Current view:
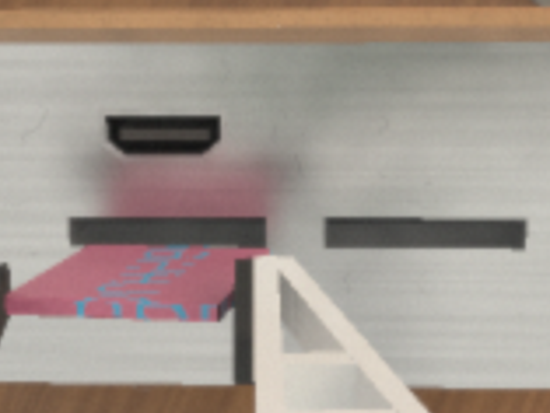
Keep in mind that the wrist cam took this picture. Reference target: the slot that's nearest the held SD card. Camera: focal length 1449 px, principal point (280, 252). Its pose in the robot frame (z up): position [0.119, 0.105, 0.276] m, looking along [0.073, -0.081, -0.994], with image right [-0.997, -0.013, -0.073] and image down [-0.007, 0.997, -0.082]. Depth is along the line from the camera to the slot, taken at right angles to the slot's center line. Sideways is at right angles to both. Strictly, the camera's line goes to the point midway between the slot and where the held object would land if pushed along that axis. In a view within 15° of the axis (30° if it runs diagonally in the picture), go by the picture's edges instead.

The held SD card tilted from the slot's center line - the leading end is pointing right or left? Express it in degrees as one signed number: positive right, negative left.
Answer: 7

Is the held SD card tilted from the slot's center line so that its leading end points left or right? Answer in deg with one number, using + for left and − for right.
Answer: -7

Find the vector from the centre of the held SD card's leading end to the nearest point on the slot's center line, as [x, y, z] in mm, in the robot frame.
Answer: [2.1, -2.1, 0.8]

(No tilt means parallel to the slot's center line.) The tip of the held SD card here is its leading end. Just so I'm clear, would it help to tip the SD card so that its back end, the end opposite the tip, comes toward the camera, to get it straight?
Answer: No

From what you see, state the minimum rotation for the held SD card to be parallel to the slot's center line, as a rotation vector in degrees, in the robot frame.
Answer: [-5, -5, 2]

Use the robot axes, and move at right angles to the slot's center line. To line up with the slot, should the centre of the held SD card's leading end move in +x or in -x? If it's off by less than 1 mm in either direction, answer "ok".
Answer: +x
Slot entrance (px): (166, 231)
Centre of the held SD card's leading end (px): (179, 254)
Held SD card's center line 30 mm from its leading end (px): (114, 305)
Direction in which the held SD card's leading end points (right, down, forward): [0.17, -0.18, 0.97]
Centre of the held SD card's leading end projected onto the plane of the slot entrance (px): (183, 248)
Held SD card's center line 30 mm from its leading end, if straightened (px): (141, 329)
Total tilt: 7°
